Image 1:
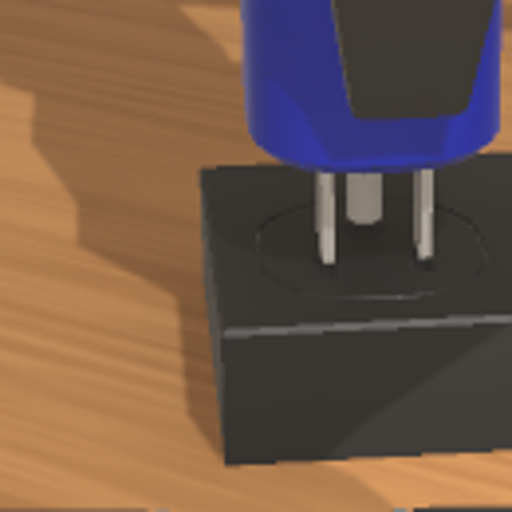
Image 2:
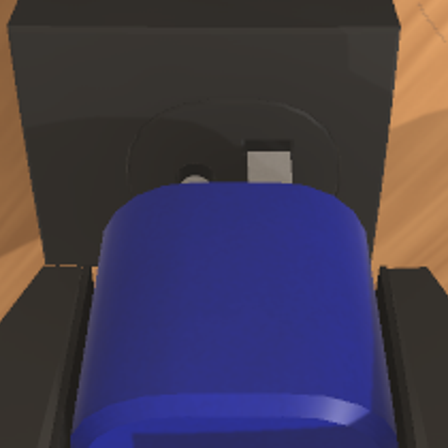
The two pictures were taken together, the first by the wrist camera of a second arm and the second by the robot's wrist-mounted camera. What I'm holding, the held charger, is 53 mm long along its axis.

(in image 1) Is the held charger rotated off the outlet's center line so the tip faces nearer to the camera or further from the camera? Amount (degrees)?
0°
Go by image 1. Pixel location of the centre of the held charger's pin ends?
(369, 236)
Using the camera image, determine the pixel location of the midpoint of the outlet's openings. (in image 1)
(369, 246)
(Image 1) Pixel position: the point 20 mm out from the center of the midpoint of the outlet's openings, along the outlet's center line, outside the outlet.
(369, 106)
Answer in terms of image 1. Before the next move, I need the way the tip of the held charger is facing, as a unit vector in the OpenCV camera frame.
[0.04, 0.91, 0.42]
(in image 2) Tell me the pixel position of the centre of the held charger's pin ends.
(234, 185)
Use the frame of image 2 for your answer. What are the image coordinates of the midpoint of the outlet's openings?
(233, 179)
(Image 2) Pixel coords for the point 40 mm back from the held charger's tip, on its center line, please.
(233, 397)
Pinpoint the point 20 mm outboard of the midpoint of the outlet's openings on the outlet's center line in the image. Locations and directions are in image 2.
(232, 272)
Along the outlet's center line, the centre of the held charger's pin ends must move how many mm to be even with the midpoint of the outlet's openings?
1.5 mm
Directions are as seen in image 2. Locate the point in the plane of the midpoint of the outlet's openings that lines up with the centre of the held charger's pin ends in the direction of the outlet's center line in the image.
(234, 179)
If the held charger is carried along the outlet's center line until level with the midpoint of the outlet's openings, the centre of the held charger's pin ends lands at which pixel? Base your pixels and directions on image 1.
(369, 246)
